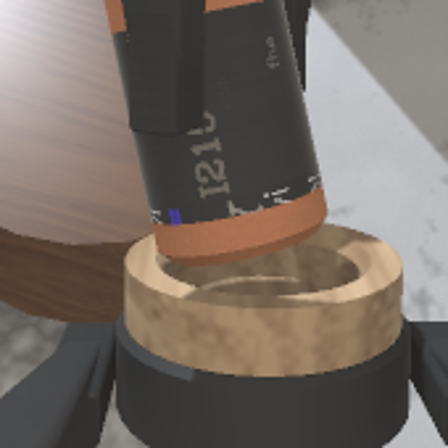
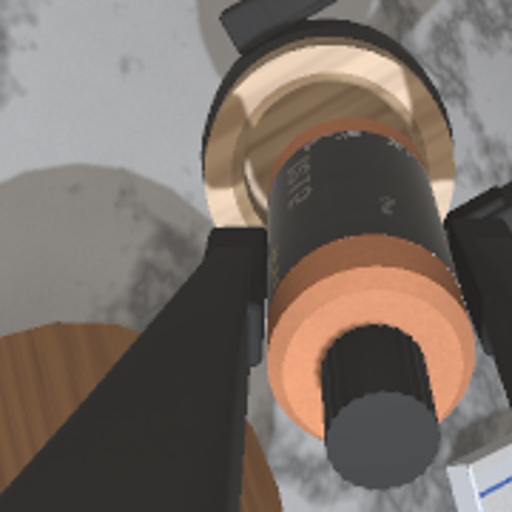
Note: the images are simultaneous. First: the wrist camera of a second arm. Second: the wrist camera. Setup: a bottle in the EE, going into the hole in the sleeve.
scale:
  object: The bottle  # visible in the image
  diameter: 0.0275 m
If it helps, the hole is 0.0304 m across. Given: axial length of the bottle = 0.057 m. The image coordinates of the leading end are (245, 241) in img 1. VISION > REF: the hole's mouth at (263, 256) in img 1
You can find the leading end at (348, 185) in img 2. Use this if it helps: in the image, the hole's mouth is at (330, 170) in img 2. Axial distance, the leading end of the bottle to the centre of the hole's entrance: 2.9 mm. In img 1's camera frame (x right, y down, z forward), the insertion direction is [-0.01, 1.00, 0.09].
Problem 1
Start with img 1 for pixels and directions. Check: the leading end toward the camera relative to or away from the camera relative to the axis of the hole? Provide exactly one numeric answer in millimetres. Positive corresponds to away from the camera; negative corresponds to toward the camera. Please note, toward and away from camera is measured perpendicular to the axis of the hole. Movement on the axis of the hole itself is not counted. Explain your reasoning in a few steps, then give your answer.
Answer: Img 1: leading end at (245, 241), hole at (263, 256)
Img 2: leading end at (348, 185), hole at (330, 170)
Let g be the gap along the axis, d the offset away from img 1's camera, and s the offset to the right in img 1
s ≈ -2.9 mm
In img 1 it looks 2.2 mm out along the axis: 0.95 g + 0.32 d = 2.2
In img 2 it looks 2.8 mm across the axis (right is positive): -0.94 d - 0.35 s = 2.8
Solving: g = 3.0 mm, d = -1.9 mm
So: -1.9

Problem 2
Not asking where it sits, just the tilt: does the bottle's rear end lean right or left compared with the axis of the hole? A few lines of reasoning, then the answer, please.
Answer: Leading end at (245, 241)
20 mm back along its center line: (218, 117)
If it were straight, that would be at (246, 116)
The difference has a component of 27.9 px left
At about 6.39 px/mm, that's 27.9 / 6.39 = 4.4 mm
Its rear end leans asin(4.4 / 20) = 13° that way, so its leading end points right
So: left

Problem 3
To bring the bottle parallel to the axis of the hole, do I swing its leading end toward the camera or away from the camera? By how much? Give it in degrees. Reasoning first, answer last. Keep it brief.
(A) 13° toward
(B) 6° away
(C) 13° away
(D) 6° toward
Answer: If it were straight, the bottle would be seen about 72° from end-on
It's seen about 78° from end-on
Its rear end leans 78 - 72 = 6° away from the camera, so its leading end points toward the camera
So: B
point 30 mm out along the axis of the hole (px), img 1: (265, 69)
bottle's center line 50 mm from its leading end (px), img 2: (376, 396)
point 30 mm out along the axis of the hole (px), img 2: (337, 229)
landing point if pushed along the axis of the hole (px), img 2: (347, 180)
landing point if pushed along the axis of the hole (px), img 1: (245, 259)

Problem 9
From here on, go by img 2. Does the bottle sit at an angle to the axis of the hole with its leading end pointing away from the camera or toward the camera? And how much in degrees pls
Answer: toward, 14°

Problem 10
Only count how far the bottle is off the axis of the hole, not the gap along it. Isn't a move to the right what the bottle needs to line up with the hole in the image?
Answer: No
